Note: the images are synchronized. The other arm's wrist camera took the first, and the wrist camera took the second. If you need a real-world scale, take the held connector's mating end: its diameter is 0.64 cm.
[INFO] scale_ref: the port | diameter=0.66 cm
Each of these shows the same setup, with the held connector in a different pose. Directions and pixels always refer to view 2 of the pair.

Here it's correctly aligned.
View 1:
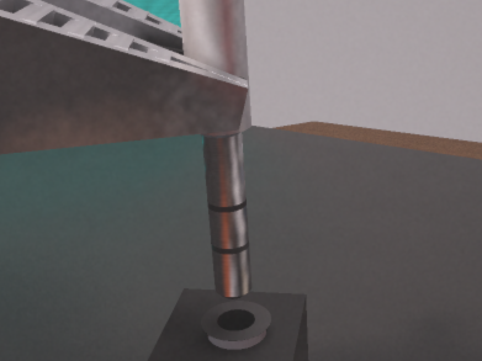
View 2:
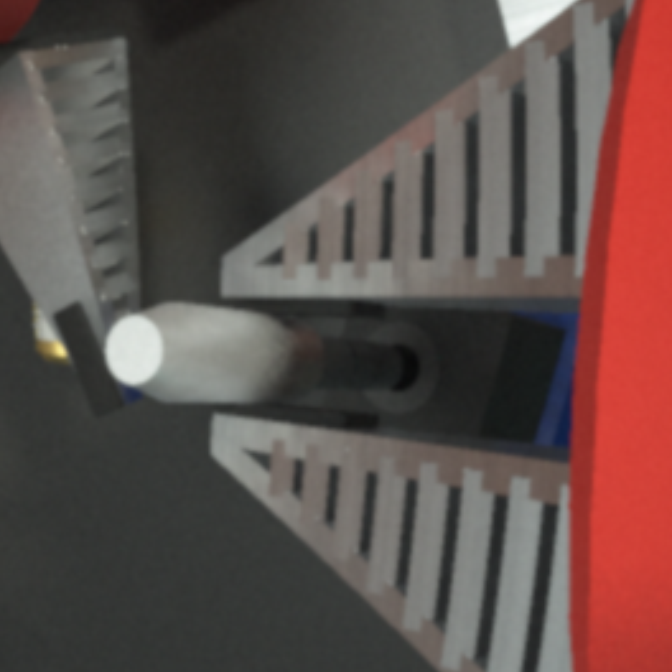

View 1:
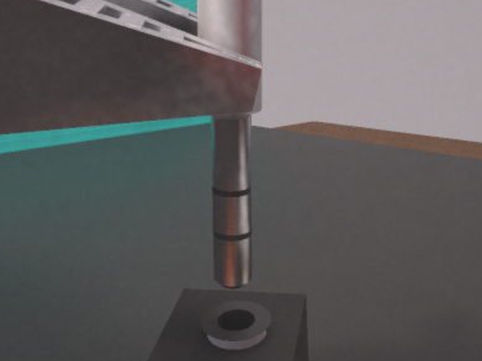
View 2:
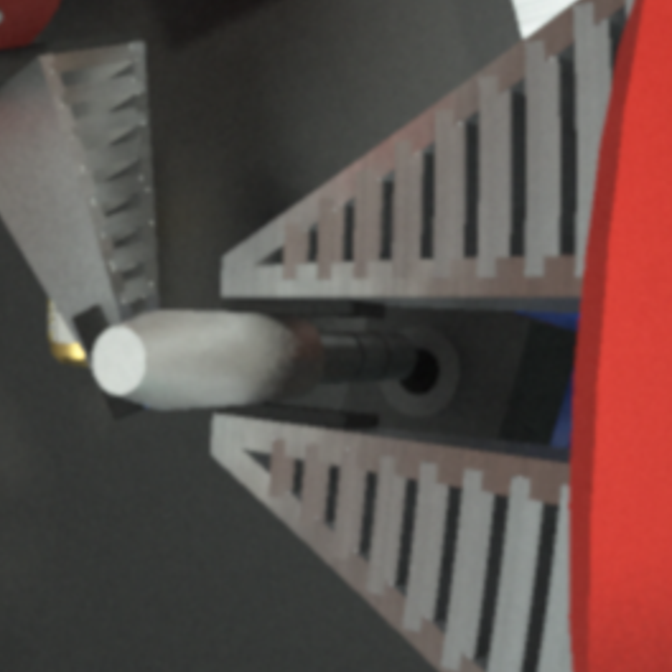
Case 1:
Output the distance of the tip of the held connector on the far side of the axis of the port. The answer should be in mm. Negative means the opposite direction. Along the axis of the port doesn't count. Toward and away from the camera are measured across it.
0.0

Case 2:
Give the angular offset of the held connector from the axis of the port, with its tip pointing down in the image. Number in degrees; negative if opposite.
-2.4

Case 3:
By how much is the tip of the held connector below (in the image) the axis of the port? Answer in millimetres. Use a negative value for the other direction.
-1.8

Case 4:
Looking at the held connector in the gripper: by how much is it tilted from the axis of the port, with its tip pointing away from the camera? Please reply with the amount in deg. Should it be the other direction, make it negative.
-3.3

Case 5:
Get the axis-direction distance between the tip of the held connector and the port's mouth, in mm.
8.6

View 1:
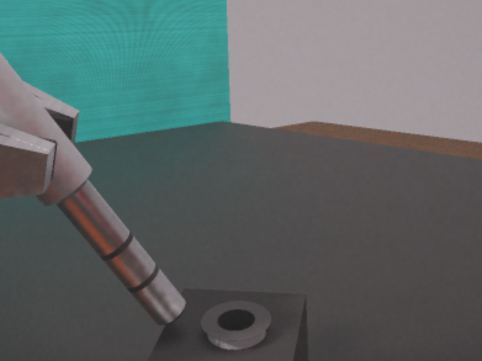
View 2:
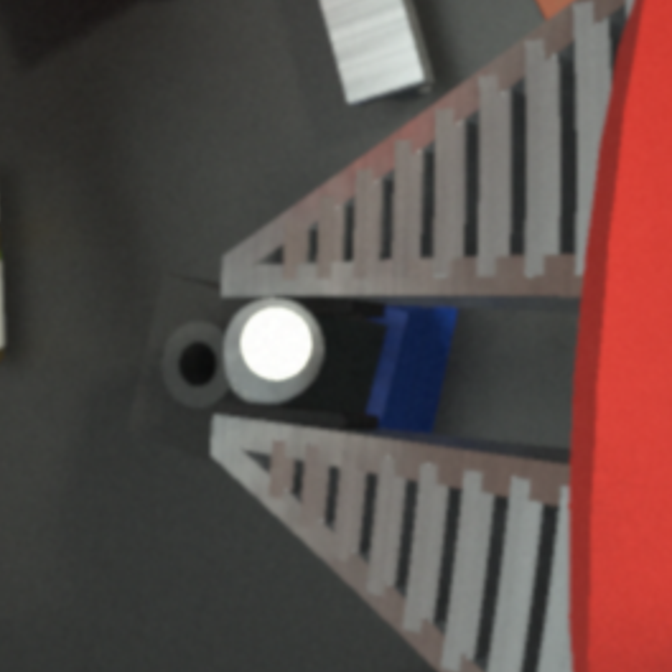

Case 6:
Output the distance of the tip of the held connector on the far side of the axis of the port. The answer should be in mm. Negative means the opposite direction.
-10.9

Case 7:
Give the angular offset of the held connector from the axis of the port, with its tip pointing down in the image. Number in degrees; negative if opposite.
+2.8

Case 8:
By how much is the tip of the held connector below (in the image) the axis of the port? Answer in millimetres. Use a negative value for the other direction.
+1.1

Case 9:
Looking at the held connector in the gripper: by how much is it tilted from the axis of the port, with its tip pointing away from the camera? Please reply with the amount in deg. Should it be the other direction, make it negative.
+28.7

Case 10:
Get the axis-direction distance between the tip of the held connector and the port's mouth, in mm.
1.2
